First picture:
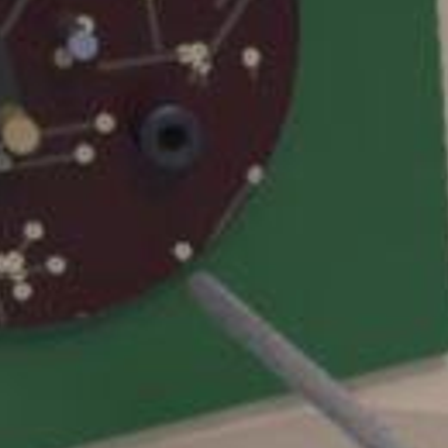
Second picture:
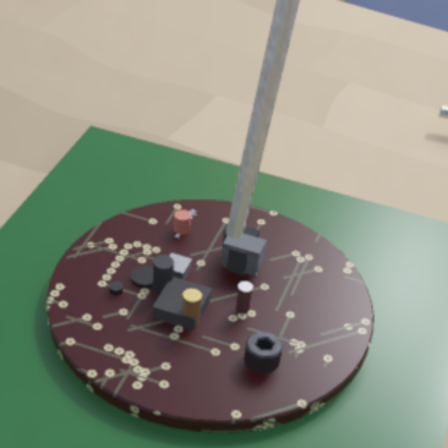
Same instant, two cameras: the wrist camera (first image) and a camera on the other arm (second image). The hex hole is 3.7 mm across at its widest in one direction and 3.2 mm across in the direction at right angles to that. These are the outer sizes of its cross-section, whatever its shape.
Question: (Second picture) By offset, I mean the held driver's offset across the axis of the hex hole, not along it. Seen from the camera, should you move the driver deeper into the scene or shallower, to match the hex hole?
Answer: Deeper
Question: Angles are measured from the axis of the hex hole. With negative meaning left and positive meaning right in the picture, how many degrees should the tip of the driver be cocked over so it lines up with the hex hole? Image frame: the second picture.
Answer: 5°
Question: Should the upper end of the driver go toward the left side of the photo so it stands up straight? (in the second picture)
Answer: Yes
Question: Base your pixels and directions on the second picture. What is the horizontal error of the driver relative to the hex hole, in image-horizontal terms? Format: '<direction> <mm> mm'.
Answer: left 9 mm
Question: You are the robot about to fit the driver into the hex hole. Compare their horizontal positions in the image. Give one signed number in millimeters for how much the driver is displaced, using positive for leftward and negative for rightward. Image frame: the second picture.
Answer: +9 mm
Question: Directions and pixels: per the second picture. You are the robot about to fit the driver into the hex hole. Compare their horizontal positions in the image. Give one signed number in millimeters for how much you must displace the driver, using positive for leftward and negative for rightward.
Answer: -9 mm
